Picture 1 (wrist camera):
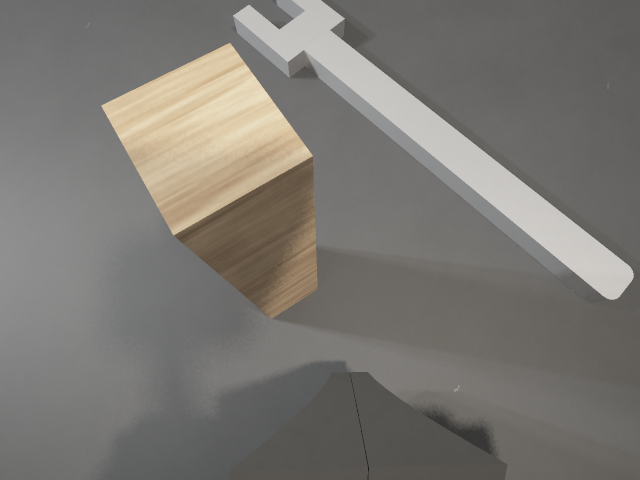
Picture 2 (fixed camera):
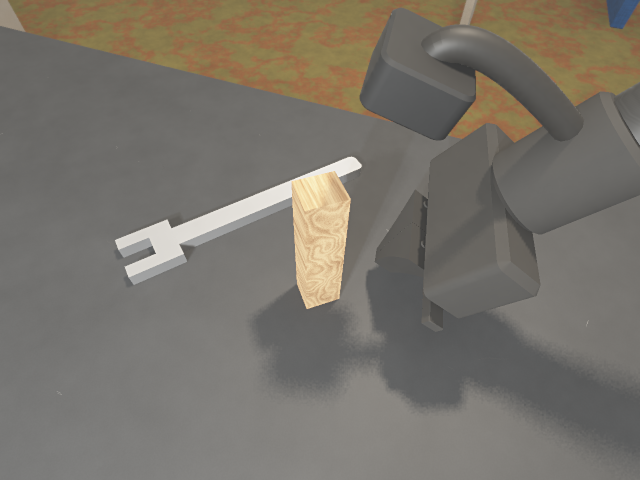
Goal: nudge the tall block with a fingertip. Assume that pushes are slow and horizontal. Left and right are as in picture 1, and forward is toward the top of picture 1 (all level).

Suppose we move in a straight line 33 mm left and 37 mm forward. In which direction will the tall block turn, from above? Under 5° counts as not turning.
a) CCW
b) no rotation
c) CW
c

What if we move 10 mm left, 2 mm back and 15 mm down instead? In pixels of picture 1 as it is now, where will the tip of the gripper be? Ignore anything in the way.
[321, 393]

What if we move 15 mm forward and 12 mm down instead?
[346, 348]
